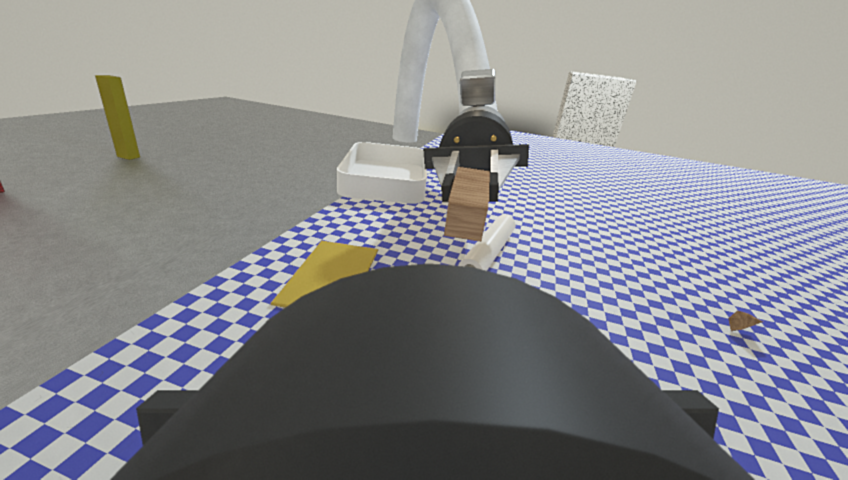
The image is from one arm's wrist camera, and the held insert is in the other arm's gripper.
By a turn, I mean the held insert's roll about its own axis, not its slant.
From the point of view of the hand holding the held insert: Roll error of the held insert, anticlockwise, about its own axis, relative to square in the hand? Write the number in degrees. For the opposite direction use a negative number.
+10
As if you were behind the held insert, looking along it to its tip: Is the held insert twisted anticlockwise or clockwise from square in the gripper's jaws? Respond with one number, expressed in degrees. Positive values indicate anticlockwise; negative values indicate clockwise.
+10
